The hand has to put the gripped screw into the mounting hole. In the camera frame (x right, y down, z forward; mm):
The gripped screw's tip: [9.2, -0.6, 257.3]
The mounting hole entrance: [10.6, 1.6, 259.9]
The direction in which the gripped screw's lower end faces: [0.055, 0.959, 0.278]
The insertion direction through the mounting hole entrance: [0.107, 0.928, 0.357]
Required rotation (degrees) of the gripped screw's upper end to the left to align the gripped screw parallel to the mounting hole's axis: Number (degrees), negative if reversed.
3

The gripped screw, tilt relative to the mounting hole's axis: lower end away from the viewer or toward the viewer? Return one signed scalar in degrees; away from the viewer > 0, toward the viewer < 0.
-5

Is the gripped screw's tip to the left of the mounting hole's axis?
Yes

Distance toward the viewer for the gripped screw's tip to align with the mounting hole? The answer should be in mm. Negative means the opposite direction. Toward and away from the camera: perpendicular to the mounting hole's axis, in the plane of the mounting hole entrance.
-1.7
